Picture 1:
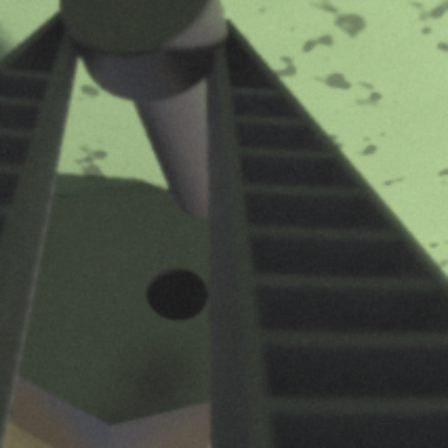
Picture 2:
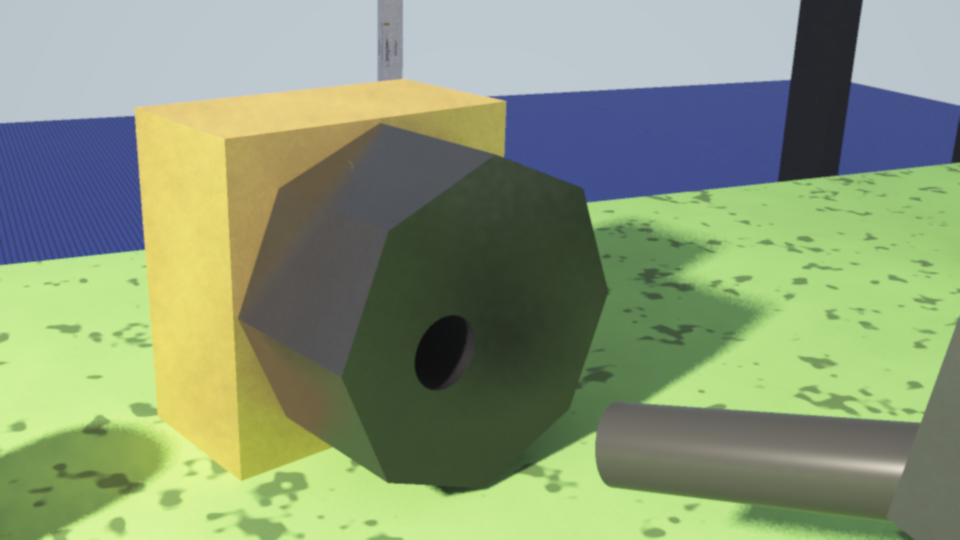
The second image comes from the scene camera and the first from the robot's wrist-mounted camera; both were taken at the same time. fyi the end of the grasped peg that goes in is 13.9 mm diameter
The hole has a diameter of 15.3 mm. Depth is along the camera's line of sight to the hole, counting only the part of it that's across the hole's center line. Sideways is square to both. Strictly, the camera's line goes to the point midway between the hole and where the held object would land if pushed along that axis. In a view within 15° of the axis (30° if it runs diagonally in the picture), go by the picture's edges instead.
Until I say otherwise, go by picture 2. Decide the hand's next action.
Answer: Swing the grasped peg's tail end 18° toward the bottom of the picture and 4° toward the viewer, pivoting on its tip. Shift the grasped peg 0.001 m toward the top of the picture and 0.001 m away from the viewer. Then guide it straight in.
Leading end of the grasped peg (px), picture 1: (204, 187)
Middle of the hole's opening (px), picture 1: (177, 293)
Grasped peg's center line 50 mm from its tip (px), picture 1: (161, 63)
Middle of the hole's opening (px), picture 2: (445, 353)
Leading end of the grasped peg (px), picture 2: (616, 444)
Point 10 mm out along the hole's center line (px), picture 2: (480, 370)
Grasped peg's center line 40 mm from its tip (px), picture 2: (869, 468)
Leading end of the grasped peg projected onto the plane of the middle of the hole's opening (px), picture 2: (438, 356)
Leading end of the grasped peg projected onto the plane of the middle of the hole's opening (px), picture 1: (184, 293)
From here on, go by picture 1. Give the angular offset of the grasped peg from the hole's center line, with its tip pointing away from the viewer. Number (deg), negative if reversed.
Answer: +14
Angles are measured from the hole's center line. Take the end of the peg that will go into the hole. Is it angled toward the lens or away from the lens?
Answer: Away from the lens
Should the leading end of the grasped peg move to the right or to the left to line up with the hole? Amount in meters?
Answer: Left, 0.002 m
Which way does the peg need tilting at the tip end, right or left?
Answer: Left
